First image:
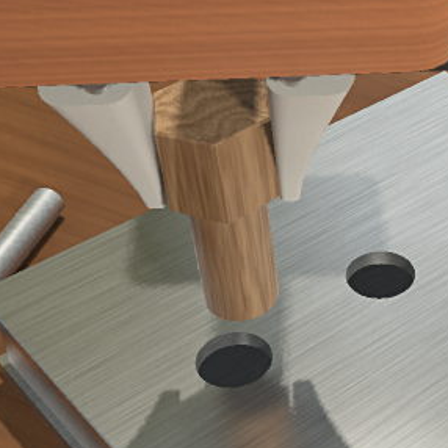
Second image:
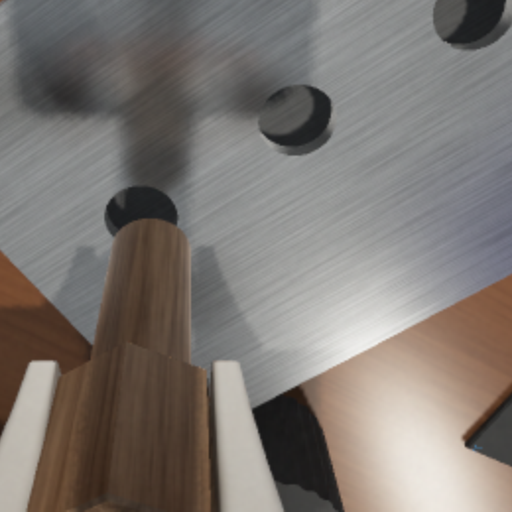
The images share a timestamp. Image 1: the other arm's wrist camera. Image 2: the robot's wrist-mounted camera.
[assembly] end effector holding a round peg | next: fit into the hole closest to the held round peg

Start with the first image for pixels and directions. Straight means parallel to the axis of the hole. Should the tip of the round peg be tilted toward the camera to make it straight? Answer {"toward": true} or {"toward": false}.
{"toward": true}
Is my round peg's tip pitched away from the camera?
Yes.
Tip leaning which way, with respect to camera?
Away from the camera.
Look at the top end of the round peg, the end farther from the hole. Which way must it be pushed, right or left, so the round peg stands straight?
Right
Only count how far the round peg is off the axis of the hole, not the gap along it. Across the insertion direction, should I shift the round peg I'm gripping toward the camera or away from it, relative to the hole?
I should shift it toward the camera.
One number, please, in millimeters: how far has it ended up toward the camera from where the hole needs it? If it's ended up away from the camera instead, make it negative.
-3.6 mm
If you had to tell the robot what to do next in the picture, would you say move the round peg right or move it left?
I'd say move it left.
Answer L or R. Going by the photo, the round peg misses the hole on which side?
R
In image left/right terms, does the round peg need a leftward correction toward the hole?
Yes
